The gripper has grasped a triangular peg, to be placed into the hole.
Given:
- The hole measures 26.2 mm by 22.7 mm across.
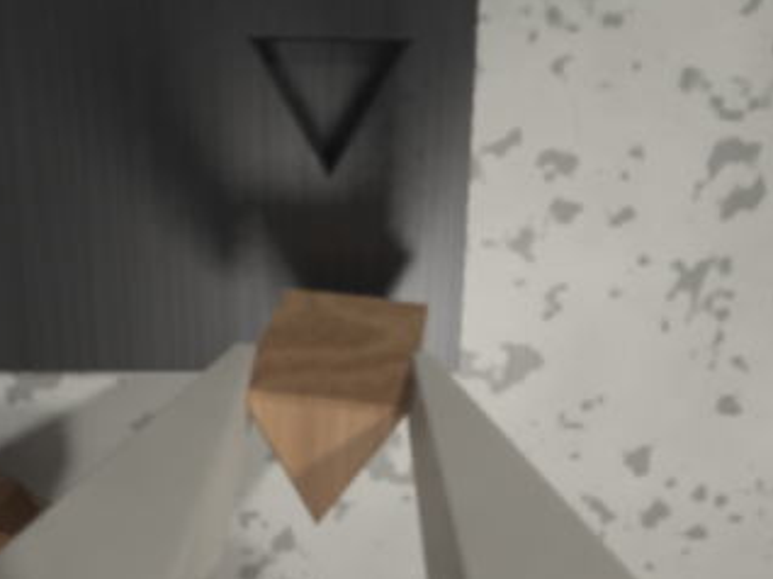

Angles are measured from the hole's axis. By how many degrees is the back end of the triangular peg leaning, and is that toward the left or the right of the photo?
9°, toward the left.
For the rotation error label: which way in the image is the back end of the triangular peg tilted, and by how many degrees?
Left, 9°
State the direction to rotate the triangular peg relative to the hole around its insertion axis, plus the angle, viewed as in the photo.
counterclockwise, 2°
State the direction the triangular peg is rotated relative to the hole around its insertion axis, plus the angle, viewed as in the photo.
clockwise, 2°
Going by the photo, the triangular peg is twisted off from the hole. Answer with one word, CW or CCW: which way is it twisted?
CW
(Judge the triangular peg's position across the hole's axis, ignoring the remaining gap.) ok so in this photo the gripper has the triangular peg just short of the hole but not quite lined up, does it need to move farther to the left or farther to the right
farther to the left
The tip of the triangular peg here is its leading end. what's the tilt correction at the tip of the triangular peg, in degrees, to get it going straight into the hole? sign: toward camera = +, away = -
-3°
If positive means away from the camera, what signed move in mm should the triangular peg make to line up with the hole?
-42.6 mm
